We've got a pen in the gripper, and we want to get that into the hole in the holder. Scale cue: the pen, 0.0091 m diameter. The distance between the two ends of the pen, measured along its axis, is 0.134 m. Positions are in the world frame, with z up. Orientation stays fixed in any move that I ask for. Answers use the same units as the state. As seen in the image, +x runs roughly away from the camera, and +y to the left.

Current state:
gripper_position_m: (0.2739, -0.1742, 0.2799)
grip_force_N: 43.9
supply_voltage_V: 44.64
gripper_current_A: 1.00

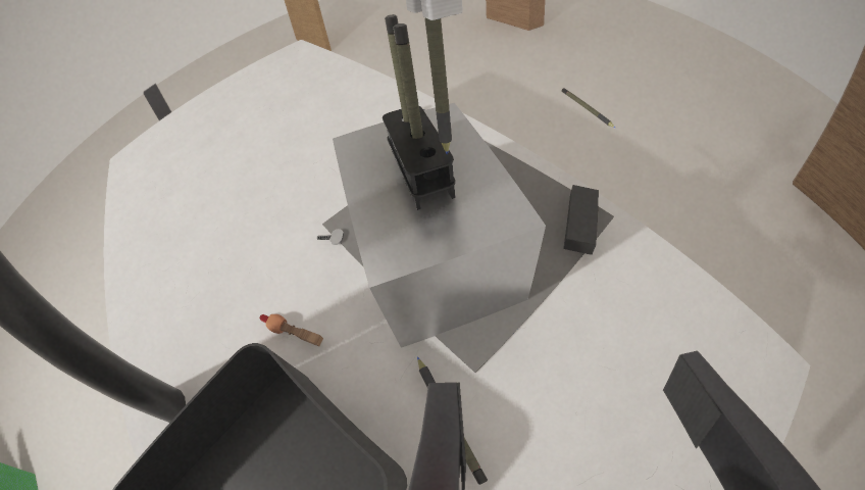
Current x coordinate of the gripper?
0.2739 m
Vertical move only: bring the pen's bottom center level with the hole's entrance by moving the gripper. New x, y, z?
(0.2739, -0.1742, 0.2785)
